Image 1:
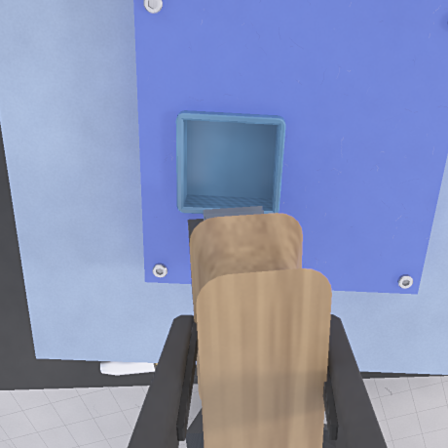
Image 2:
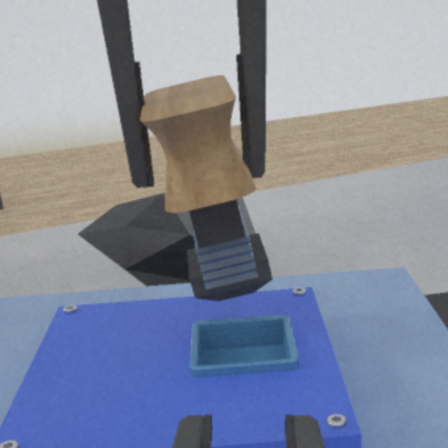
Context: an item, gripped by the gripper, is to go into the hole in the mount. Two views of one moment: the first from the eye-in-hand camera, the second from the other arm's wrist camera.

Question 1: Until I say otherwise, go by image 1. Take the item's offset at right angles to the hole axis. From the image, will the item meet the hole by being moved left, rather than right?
Yes
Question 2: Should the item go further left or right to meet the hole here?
left
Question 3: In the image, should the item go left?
Yes
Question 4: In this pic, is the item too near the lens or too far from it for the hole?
Too far
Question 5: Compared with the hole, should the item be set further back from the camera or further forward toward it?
Further forward
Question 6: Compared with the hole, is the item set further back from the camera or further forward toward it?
Further back
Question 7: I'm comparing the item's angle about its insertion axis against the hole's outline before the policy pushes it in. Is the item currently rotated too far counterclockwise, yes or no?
Yes.
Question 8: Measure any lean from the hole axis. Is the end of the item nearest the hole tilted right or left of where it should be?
left
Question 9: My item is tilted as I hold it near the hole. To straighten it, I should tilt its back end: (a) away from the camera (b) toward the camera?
a
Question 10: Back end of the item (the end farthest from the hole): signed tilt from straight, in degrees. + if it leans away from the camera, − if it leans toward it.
-2°
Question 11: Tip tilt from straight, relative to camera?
2° away from the camera.
